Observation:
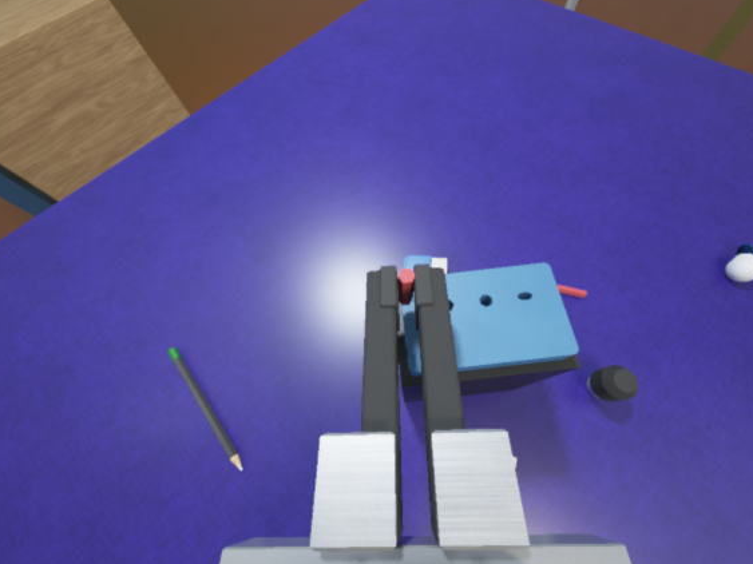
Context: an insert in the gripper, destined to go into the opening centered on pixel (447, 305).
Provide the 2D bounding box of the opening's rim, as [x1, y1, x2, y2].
[440, 299, 454, 311]
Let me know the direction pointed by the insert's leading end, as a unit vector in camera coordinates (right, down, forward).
[0.01, 0.38, 0.92]
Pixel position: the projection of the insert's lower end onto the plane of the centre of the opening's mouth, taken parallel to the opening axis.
(405, 306)
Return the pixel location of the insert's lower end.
(405, 299)
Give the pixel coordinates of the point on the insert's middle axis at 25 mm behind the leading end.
(406, 276)
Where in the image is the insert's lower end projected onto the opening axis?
(449, 297)
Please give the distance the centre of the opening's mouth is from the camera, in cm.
16.2 cm
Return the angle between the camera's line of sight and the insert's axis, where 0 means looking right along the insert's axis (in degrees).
23 degrees
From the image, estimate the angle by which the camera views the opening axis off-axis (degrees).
23 degrees
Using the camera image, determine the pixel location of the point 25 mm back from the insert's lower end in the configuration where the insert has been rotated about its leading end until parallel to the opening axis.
(404, 276)
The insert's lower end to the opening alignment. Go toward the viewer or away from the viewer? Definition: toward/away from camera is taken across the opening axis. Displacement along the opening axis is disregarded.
away
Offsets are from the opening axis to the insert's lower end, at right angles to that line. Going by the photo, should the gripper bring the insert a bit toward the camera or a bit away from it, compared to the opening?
A bit away from the camera, 4.6 mm.
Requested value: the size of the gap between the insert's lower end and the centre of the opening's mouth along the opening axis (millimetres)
10.5 mm
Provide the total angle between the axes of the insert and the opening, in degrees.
2 degrees
